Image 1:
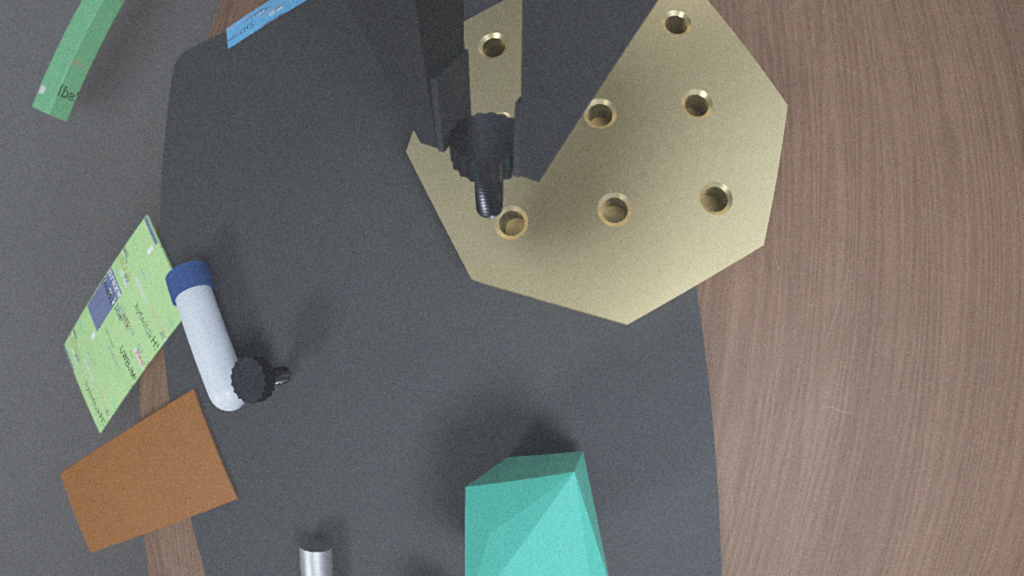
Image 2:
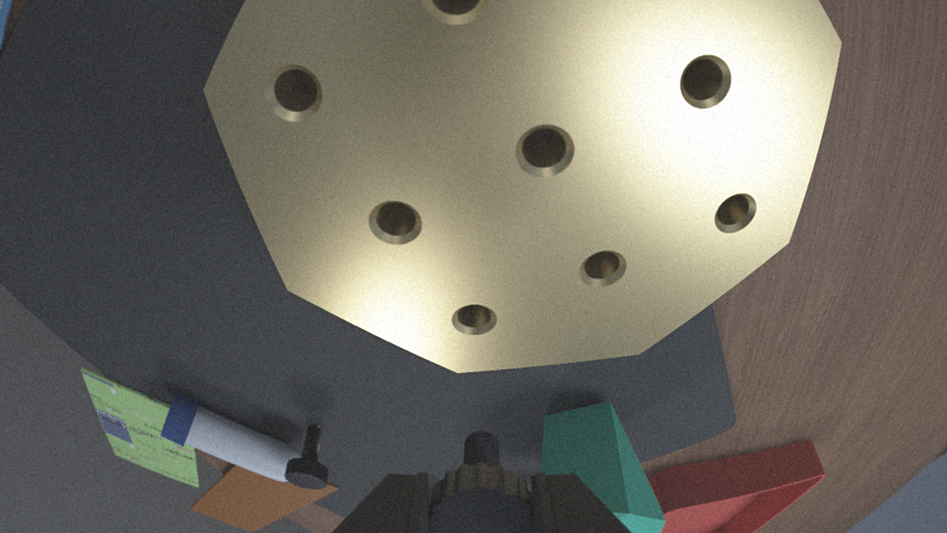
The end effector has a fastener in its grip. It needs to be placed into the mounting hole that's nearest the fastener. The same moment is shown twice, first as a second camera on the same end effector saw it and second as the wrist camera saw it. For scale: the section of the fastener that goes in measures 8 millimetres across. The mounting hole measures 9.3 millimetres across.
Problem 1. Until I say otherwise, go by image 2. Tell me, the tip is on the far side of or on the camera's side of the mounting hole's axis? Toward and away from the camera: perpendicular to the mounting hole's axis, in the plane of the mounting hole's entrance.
far side
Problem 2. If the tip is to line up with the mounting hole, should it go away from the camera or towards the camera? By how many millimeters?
3.0 mm towards
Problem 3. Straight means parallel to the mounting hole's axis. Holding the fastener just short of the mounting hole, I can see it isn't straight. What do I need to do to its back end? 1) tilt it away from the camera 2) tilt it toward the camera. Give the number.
1
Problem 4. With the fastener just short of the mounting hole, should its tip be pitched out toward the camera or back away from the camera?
Out toward the camera
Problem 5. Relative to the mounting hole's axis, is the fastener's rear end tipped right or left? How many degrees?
1° left
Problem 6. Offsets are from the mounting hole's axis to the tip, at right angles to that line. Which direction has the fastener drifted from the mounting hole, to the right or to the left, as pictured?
It has drifted to the right.
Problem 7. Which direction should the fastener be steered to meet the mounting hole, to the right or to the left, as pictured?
It should be steered to the left.
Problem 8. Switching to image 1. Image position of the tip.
(489, 208)
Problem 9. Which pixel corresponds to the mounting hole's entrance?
(511, 222)
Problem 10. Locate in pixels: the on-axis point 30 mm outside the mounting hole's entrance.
(494, 202)
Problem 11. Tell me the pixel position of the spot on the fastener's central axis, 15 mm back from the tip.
(488, 171)
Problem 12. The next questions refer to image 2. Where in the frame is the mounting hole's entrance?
(474, 320)
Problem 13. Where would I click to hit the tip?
(481, 444)
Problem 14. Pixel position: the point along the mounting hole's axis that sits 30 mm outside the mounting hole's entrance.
(476, 416)
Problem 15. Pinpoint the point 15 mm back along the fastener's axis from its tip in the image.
(481, 484)
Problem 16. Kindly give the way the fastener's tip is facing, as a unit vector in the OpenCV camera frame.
[0.00, -0.21, 0.98]
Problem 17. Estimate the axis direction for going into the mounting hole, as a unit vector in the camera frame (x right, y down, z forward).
[-0.03, -0.65, 0.76]
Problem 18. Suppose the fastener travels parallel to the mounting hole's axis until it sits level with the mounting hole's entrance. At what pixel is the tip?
(478, 327)
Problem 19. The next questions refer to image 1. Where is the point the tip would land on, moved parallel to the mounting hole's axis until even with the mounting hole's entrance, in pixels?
(510, 231)
